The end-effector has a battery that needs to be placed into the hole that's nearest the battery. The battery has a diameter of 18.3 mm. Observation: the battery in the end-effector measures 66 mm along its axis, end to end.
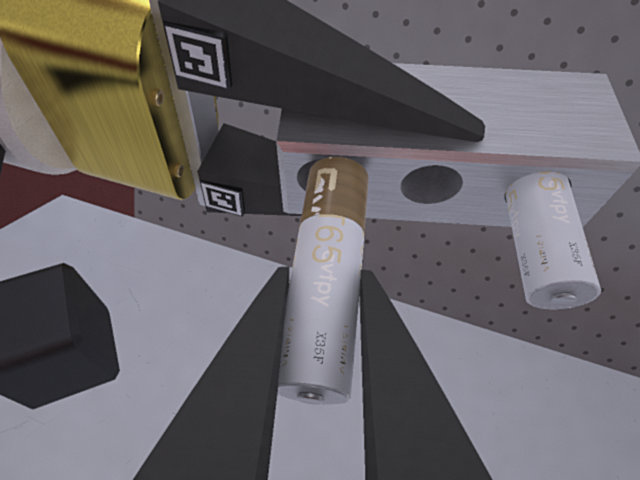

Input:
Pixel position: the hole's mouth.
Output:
[326, 179]
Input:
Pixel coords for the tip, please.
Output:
[338, 176]
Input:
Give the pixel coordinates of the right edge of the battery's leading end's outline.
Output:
[368, 179]
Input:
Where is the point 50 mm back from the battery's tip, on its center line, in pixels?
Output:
[318, 332]
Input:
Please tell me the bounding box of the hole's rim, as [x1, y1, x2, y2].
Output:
[296, 158, 356, 197]
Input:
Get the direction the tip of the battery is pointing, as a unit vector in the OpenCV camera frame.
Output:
[0.12, -0.84, 0.52]
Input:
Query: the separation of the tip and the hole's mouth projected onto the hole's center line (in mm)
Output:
3.2 mm
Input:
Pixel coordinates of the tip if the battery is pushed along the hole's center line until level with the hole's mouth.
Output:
[339, 168]
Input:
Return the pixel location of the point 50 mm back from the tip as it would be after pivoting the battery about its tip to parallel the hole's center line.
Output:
[329, 333]
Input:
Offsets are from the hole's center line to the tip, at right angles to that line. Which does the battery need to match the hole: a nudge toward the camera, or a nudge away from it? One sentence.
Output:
It needs a nudge away from the camera.
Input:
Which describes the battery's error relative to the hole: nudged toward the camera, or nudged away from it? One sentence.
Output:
It's nudged toward the camera.
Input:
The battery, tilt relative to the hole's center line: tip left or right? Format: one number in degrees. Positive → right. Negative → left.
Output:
3
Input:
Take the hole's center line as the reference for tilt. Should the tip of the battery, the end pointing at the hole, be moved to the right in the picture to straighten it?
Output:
No
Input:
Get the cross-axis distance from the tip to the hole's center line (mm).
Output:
6.7 mm
